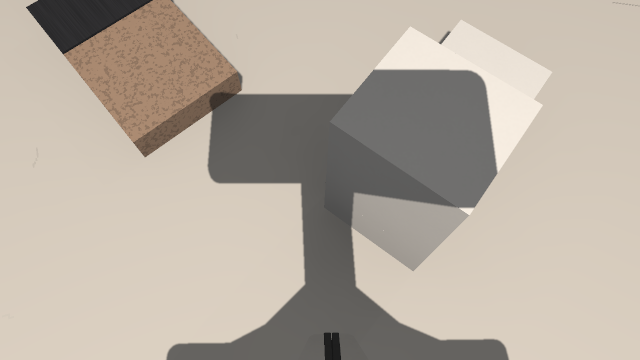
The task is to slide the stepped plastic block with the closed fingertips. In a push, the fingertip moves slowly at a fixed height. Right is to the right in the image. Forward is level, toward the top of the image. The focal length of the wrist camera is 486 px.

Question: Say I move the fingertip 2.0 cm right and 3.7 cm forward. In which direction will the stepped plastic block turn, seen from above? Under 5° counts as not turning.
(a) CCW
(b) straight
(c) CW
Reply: b

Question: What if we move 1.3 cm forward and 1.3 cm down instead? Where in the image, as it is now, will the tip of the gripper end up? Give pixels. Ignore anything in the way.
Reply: (329, 289)

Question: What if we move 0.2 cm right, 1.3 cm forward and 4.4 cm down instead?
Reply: (333, 305)

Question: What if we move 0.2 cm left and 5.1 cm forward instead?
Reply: (323, 132)

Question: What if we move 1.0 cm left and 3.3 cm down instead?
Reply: (291, 348)
